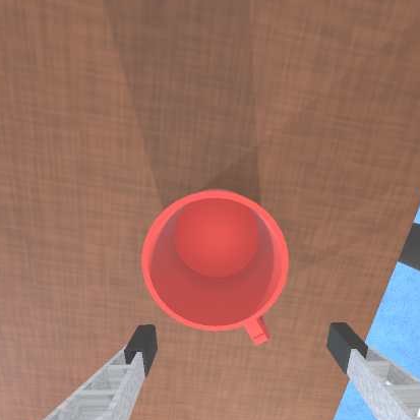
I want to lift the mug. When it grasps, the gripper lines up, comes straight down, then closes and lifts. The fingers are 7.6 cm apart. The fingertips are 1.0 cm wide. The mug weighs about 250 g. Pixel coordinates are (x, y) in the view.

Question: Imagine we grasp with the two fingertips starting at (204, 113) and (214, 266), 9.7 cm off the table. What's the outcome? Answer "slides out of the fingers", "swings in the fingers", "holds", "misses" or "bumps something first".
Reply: misses
